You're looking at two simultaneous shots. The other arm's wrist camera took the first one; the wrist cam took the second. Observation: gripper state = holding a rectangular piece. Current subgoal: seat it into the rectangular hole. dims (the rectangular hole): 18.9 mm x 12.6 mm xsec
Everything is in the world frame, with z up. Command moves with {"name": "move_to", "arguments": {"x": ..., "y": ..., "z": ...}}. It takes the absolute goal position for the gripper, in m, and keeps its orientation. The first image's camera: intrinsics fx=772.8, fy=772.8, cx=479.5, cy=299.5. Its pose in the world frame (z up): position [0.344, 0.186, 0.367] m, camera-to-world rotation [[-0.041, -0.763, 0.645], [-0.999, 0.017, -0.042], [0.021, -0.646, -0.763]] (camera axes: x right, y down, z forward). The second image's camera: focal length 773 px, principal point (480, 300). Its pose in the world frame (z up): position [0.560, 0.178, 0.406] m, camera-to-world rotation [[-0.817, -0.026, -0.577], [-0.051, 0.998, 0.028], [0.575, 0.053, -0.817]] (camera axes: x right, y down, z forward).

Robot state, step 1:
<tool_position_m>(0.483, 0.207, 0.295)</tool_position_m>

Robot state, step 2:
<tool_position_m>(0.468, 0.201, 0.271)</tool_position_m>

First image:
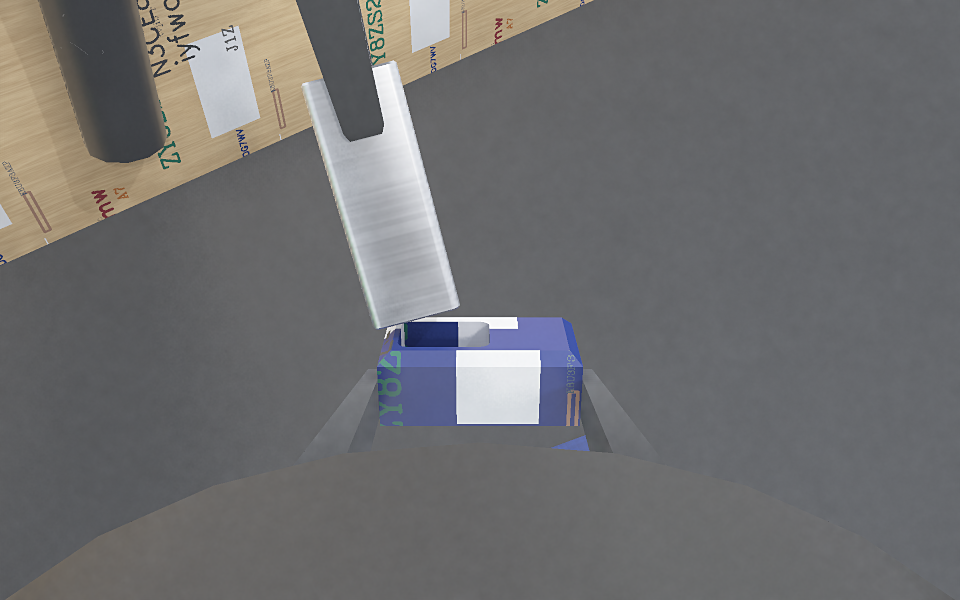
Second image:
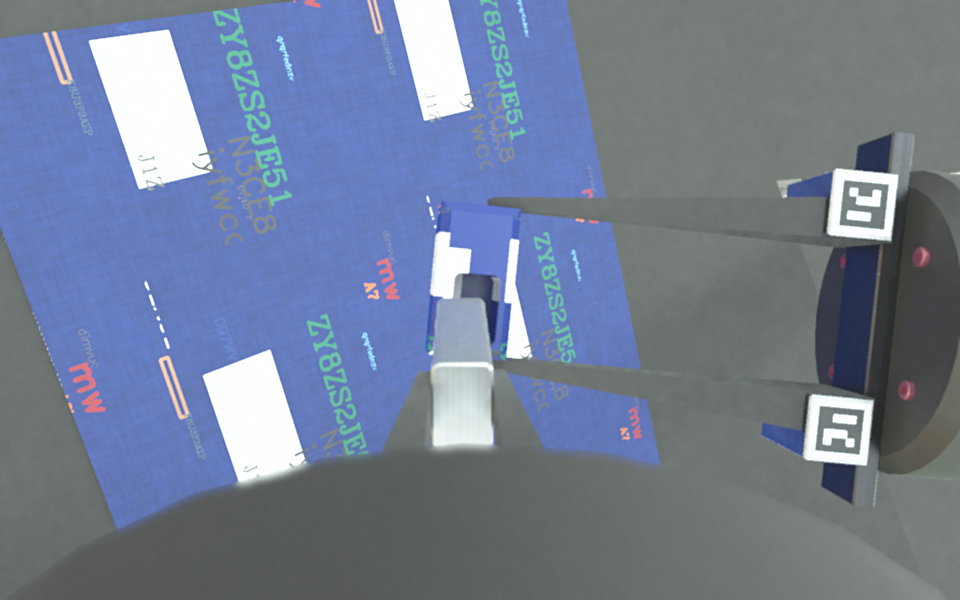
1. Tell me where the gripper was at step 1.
(0.483, 0.207, 0.295)
